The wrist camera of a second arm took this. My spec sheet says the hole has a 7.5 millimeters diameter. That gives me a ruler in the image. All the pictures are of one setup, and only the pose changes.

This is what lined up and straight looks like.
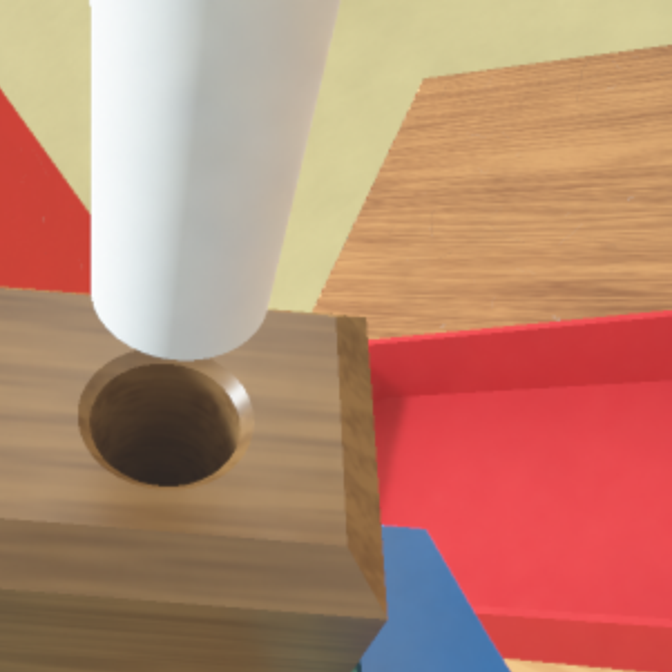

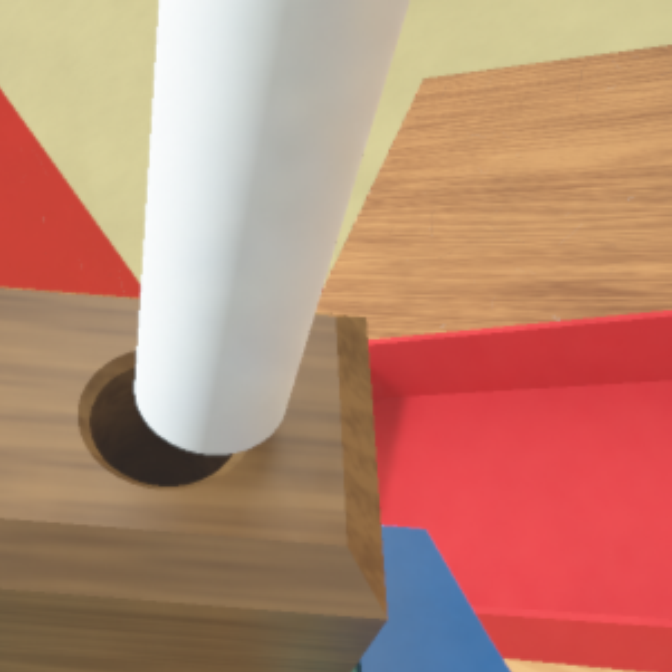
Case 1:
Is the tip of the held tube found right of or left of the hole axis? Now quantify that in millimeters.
Right, 2.0 mm

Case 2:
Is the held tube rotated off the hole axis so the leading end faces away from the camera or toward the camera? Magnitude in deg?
0°
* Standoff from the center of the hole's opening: 1.7 mm

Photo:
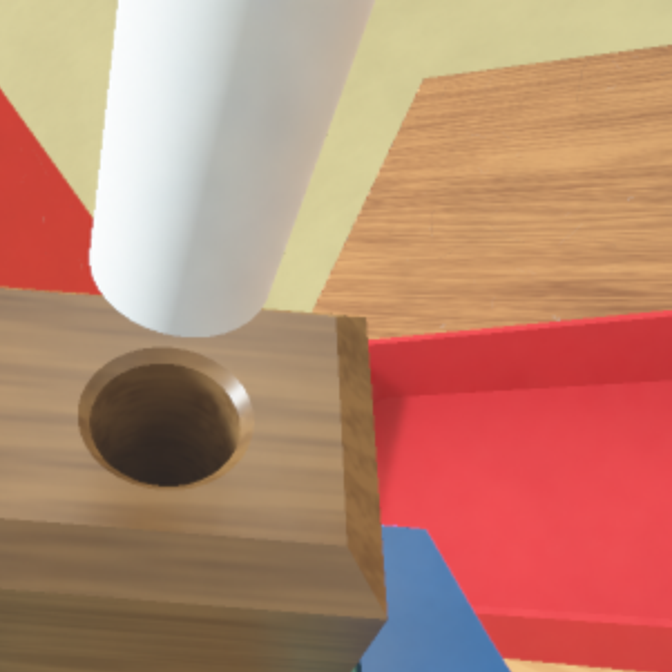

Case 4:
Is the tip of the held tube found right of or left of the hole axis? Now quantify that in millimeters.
Left, 0.1 mm

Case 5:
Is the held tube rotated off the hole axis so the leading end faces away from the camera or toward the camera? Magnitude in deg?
0°
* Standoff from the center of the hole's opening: 9.9 mm

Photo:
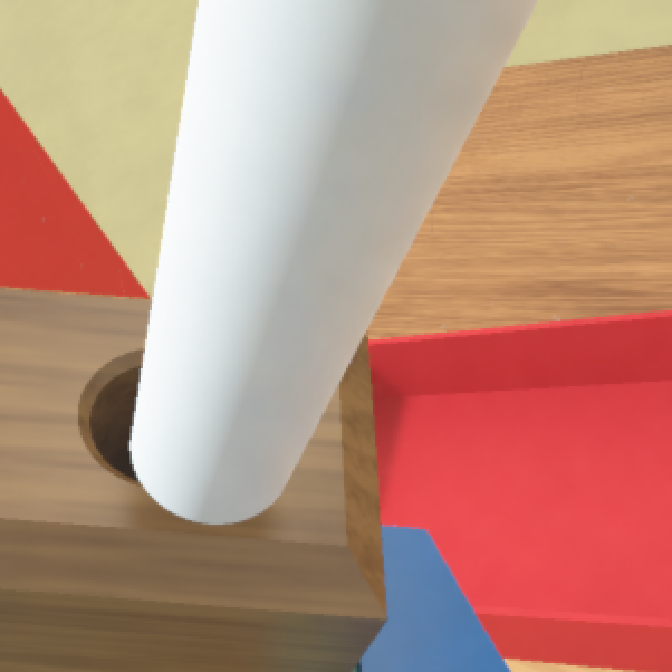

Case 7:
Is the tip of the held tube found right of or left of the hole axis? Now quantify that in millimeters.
Right, 2.4 mm

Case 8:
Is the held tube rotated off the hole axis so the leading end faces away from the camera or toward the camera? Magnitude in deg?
Away, 5°
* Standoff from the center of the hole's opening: 2.6 mm

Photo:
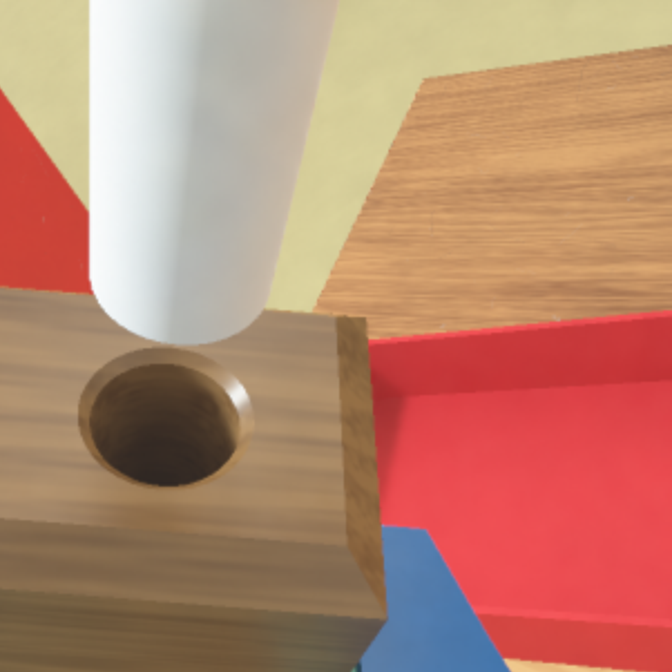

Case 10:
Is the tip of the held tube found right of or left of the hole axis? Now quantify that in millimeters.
0.0 mm

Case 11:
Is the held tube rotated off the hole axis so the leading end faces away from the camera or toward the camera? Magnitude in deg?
0°
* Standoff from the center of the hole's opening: 9.3 mm

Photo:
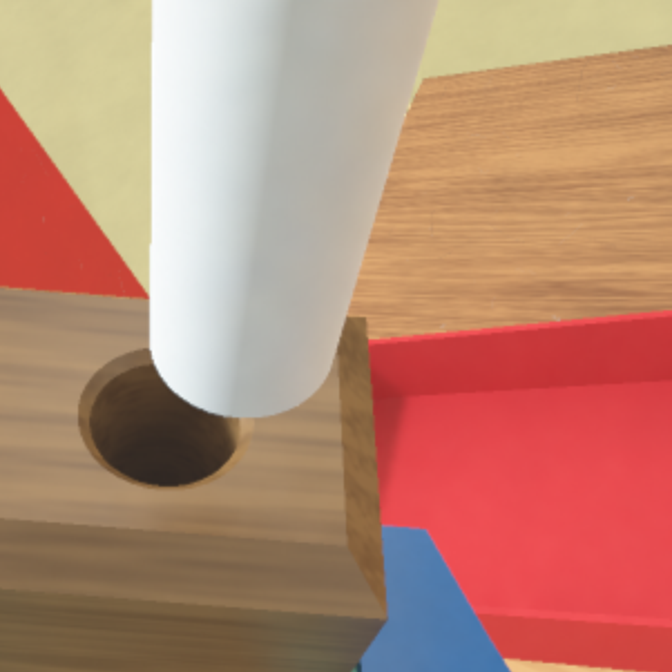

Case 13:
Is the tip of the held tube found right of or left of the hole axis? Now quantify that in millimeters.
Right, 2.8 mm

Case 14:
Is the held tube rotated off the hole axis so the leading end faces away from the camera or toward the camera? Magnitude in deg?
Away, 3°
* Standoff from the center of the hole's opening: 8.5 mm

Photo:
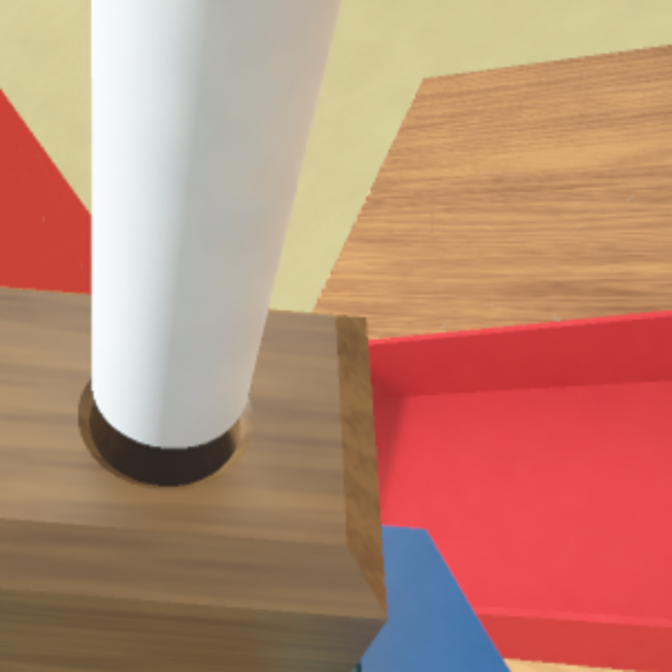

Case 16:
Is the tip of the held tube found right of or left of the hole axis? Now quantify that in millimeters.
0.0 mm

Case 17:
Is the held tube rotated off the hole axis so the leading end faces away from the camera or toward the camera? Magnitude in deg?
0°
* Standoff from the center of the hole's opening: 2.5 mm
